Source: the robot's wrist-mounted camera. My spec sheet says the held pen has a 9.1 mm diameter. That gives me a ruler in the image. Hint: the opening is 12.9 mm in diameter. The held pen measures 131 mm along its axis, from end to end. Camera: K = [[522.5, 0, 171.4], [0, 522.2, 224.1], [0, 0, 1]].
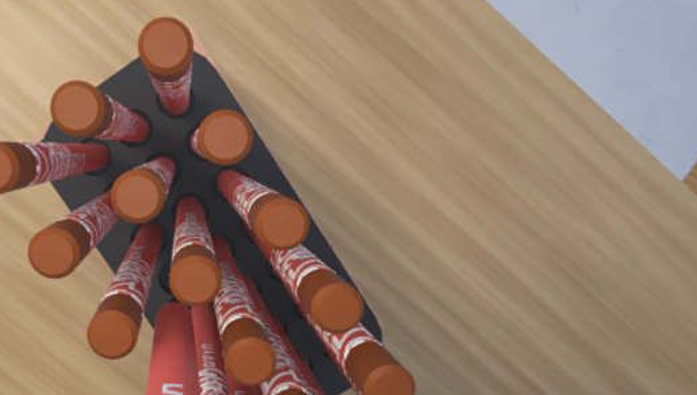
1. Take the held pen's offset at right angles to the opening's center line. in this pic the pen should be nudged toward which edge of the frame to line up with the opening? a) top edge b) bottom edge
b

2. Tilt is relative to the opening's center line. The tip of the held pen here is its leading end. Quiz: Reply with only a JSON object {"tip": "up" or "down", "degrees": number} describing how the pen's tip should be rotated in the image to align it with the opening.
{"tip": "up", "degrees": 2.0}
